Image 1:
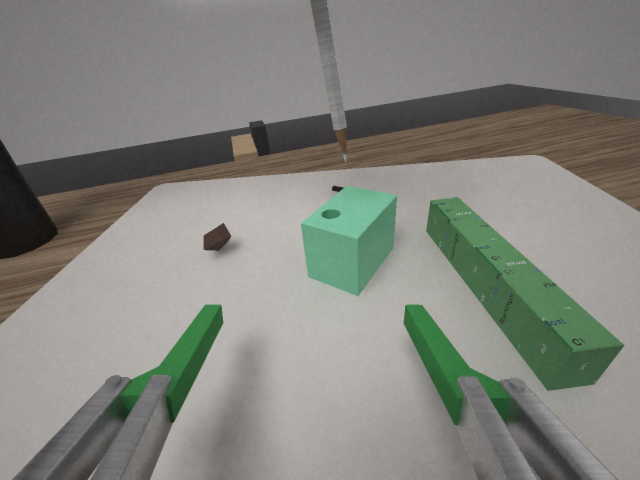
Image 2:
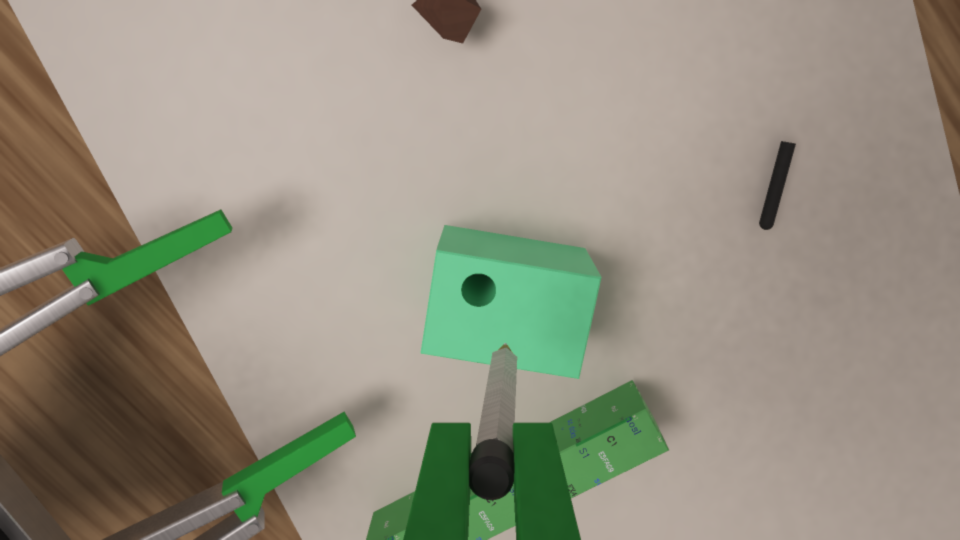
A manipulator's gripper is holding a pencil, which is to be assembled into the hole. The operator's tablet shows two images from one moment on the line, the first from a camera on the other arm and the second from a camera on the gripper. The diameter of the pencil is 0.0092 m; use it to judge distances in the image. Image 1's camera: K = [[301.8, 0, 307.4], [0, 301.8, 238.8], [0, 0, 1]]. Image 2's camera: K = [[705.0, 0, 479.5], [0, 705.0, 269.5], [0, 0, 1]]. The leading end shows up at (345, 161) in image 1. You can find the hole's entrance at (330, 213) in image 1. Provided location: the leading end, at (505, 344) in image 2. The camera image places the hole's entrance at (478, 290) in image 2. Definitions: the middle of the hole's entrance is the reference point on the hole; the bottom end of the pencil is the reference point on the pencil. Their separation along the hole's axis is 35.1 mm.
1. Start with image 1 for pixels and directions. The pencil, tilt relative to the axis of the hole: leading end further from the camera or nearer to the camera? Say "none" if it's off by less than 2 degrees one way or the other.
none

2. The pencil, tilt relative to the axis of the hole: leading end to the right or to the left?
right

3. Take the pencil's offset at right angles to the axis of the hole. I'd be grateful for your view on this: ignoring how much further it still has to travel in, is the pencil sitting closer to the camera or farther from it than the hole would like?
farther

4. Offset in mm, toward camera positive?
-5.8 mm

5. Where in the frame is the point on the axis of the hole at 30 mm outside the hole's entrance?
(328, 173)

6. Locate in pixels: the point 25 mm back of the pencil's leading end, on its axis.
(339, 122)

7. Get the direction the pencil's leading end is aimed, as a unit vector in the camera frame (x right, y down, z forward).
[0.23, 0.81, 0.54]

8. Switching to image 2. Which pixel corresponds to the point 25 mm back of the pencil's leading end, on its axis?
(503, 364)

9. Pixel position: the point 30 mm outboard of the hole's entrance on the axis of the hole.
(477, 314)

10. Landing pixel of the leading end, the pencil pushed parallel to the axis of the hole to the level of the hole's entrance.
(503, 311)

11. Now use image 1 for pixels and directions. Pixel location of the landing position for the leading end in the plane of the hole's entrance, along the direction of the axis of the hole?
(347, 208)

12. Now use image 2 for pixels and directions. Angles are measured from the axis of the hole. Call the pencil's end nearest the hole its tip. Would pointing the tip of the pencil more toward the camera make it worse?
No

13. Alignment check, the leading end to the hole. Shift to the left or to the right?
left

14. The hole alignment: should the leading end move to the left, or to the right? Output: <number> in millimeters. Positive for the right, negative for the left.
-9.8
